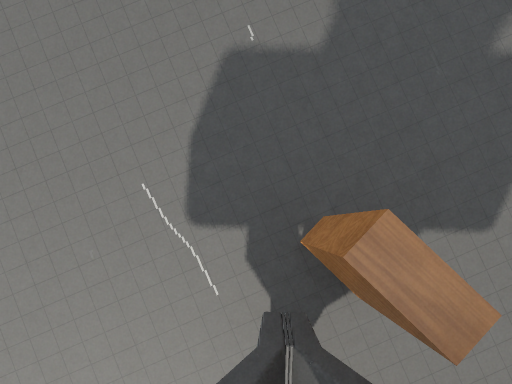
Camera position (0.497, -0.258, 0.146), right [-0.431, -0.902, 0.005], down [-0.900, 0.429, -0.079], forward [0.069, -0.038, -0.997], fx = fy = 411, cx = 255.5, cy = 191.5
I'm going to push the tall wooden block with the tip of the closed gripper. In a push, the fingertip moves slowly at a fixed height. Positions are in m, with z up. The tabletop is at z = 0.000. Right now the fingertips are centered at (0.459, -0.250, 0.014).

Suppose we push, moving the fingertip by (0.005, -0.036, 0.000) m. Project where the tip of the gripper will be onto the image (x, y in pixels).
(377, 280)

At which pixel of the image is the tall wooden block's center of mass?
(368, 266)

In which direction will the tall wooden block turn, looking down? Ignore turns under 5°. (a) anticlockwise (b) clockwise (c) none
a

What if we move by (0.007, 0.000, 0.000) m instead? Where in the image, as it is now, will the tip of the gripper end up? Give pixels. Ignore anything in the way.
(273, 322)

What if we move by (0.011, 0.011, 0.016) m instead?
(233, 344)
